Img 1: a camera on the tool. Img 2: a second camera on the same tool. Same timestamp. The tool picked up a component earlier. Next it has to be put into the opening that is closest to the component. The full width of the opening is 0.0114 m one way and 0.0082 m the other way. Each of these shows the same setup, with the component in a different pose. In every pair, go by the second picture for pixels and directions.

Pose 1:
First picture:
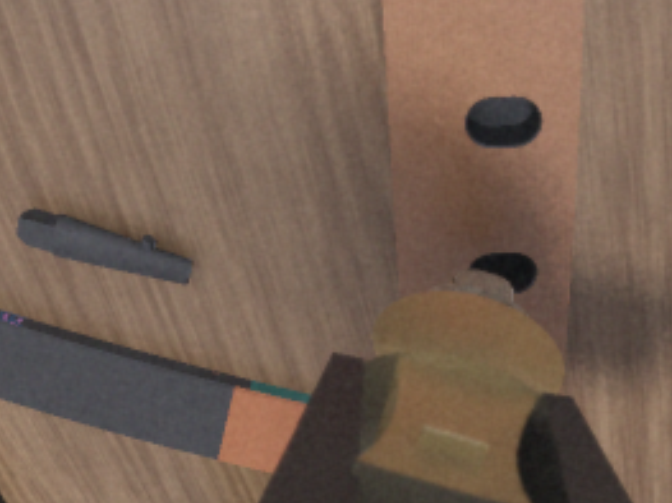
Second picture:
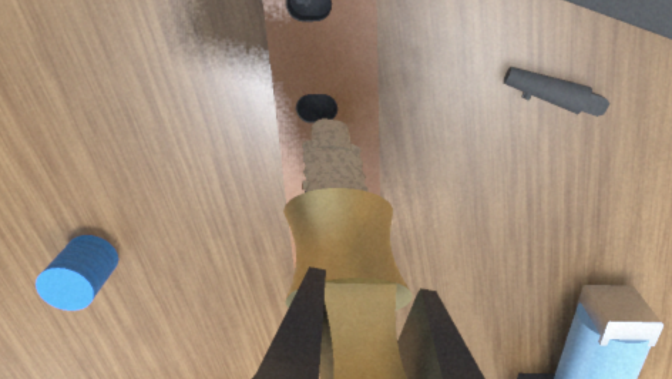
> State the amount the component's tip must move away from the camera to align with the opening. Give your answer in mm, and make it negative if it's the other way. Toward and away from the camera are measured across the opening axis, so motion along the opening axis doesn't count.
-2
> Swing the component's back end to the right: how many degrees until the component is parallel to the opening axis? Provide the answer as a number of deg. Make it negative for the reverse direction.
-11
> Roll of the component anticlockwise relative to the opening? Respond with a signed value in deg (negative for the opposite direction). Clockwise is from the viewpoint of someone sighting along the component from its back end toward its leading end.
-17
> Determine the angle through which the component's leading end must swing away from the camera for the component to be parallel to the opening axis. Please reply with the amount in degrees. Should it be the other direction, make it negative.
18
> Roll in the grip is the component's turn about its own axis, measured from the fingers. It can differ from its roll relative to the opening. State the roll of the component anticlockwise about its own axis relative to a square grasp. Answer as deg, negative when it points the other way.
-2
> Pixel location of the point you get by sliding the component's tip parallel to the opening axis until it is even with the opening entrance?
(331, 117)

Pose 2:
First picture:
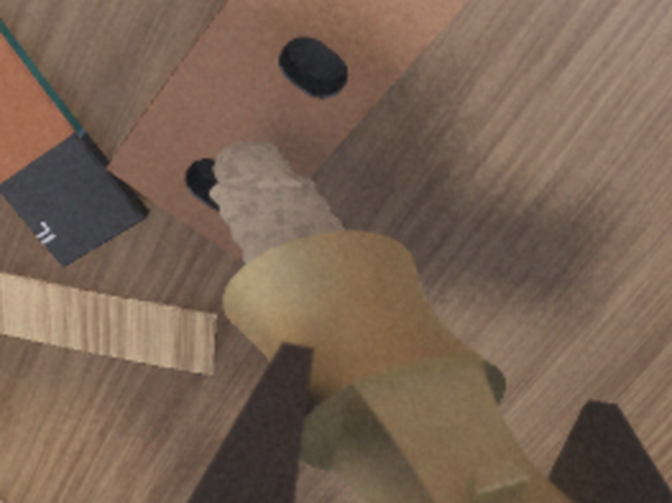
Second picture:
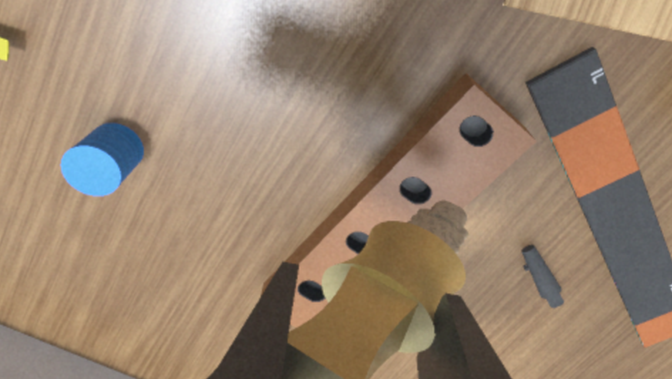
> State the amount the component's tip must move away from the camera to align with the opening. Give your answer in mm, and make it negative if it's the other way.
3
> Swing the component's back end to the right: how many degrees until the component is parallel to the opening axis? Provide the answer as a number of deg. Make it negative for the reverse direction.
24
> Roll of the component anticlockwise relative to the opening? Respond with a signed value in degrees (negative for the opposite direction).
25
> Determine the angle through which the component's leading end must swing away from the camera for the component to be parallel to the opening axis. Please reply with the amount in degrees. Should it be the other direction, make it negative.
-17
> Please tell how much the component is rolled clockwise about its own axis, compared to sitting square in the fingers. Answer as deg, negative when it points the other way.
0
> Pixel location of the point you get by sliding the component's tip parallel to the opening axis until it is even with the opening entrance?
(438, 176)

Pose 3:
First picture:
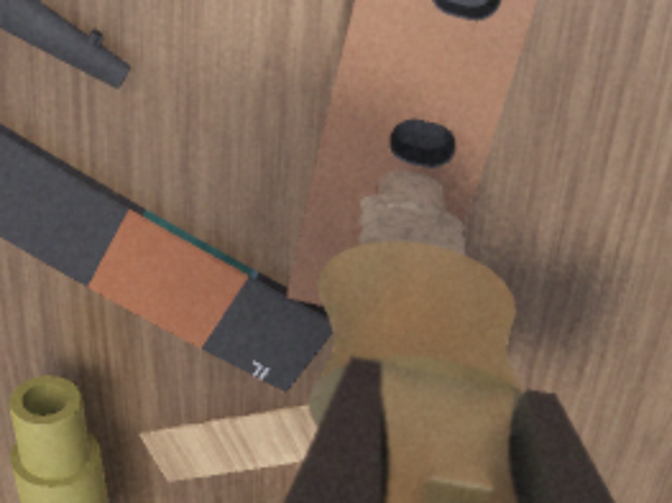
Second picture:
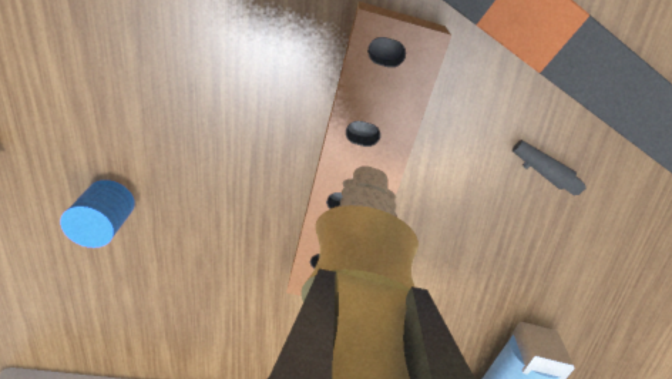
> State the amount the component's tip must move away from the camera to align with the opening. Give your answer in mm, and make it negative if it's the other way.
-3
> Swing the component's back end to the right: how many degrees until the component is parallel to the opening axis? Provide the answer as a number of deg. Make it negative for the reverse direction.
2
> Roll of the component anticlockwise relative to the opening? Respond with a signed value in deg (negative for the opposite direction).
-4
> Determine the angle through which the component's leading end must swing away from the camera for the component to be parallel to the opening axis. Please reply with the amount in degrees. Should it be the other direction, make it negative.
0
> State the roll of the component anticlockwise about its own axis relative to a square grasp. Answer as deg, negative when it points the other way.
-4
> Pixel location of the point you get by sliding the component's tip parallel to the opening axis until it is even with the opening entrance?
(369, 142)

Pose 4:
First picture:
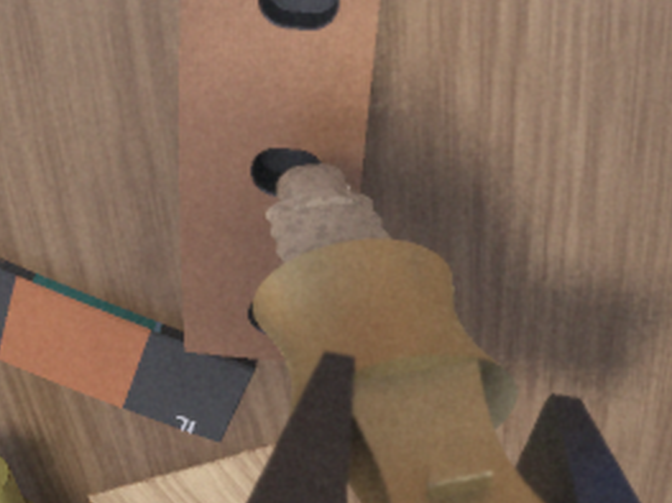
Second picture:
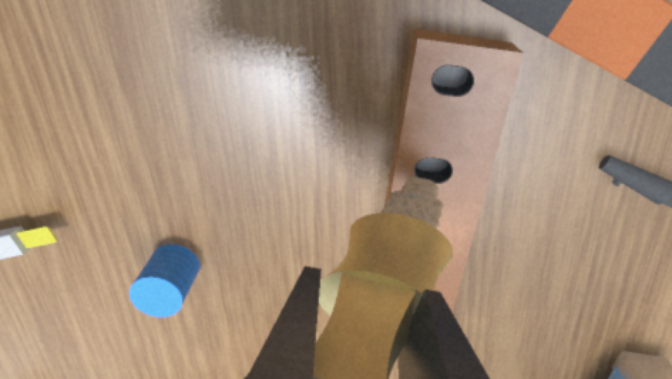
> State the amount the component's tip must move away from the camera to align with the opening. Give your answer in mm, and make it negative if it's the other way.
-1
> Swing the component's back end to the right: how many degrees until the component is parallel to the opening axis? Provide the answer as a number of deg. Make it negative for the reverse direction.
15
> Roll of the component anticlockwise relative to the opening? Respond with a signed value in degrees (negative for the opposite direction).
3
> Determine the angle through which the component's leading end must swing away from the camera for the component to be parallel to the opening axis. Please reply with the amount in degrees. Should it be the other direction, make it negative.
-5
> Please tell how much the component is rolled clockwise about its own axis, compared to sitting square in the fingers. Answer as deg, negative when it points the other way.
-12
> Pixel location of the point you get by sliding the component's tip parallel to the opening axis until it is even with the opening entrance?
(419, 176)

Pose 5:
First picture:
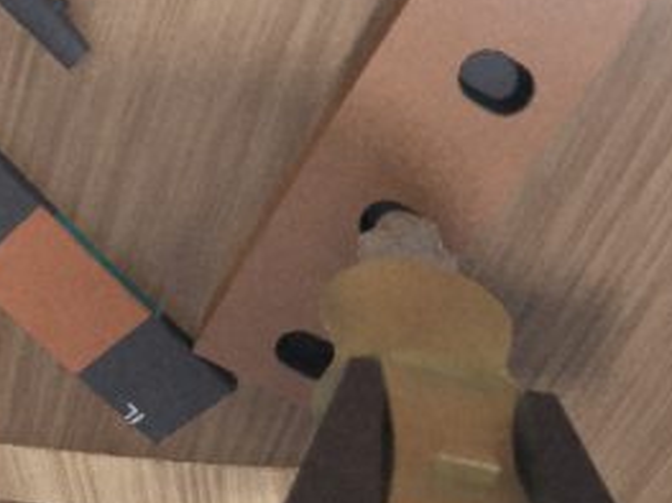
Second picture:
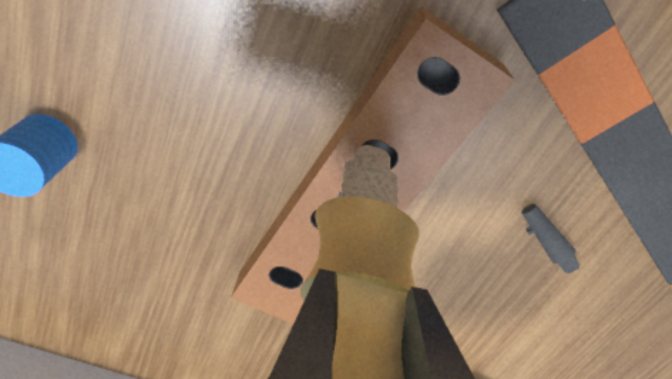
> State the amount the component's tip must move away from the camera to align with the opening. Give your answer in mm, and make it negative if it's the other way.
0
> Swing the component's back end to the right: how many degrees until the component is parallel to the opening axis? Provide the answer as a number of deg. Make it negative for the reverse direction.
2
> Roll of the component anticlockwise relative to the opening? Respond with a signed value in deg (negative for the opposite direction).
12
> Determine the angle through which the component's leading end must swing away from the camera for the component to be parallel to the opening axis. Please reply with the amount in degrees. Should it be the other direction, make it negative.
5
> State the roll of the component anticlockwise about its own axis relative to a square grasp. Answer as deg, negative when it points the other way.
-5
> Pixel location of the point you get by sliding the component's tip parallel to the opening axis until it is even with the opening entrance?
(372, 155)
